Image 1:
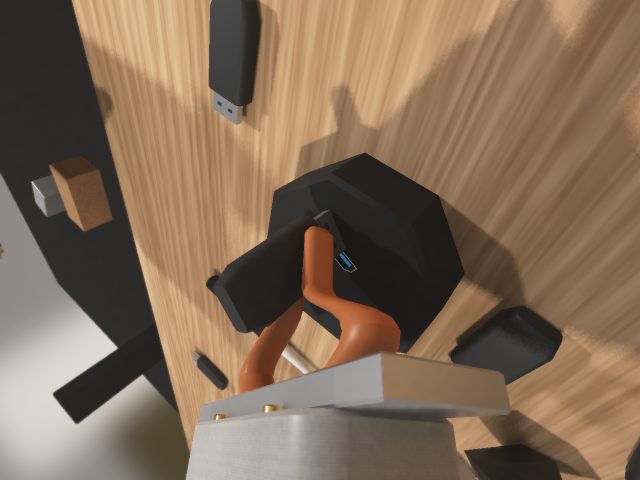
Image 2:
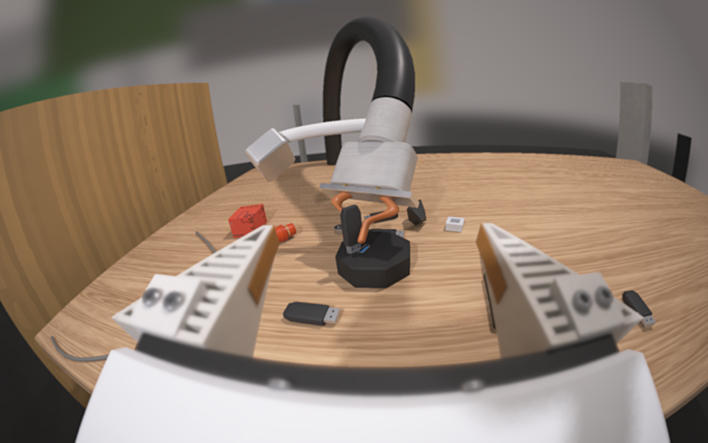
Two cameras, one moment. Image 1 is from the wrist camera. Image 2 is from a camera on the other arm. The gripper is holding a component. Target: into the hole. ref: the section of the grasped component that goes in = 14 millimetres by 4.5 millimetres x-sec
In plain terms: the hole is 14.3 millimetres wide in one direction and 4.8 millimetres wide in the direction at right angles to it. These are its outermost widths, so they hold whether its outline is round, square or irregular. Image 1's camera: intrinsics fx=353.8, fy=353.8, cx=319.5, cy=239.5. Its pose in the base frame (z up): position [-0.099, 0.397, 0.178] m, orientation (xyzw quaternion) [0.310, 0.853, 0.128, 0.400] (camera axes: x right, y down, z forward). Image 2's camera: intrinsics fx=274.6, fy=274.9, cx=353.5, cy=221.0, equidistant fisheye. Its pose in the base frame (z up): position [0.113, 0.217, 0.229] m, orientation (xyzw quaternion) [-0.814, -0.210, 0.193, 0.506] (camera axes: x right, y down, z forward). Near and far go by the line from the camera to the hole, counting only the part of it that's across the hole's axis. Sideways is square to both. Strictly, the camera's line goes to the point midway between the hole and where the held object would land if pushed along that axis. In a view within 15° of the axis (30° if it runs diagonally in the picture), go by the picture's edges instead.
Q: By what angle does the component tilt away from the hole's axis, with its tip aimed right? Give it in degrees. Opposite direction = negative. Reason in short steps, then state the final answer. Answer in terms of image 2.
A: Tip at (354, 250)
30 mm back along its center line: (351, 221)
If it were straight, that would be at (351, 221)
The difference has a component of 0.0 px right
At about 1.14 px/mm, that's 0.0 / 1.14 = 0.0 mm
Its back end leans asin(0.0 / 30) = 0° that way
=> 0

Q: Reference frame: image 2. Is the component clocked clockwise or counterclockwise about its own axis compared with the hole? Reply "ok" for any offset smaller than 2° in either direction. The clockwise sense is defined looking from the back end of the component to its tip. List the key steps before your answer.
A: Across its tip, its midline runs from (348, 253) to (361, 248)
Matched to the hole, that would run from (350, 254) to (358, 247)
So it's rolled about 24° clockwise
=> clockwise

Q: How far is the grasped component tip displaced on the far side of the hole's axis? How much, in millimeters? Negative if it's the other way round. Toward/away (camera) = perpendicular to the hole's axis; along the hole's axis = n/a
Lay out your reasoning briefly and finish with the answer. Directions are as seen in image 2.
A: Image 2: tip at (354, 250), hole at (364, 248)
Image 1: tip at (333, 230), hole at (338, 254)
Let g be the gap along the axis, d the offset away from image 2's camera, and s the offset to the right in image 2
s ≈ -8.9 mm
In image 2 it looks -1.3 mm out along the axis: 0.86 g + 0.5 d + 0.01 s = -1.3
In image 1 it looks -7.0 mm across the axis (down is positive): 0.85 d + 0.53 s = -7.0
Solving: g = 0.2 mm, d = -2.7 mm
=> -2.7

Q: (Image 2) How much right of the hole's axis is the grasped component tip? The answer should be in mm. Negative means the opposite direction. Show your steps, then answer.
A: Tip at (354, 250), hole at (364, 248)
Gap along the axis ≈ 0.1 mm
Pushed straight in, it lands at (354, 251)
Its miss has a component of 9.6 px left
Scale that way ≈ 1.08 px/mm
Offset = 9.6 / 1.08 = 8.9 mm
=> -8.9
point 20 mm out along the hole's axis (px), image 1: (300, 287)
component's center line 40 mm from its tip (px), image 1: (240, 301)
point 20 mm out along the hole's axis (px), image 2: (362, 229)
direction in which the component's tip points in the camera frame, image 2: [0.10, 0.91, 0.41]
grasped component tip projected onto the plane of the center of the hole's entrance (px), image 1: (333, 229)

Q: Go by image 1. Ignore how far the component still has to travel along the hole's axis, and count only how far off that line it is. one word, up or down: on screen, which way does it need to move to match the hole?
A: down
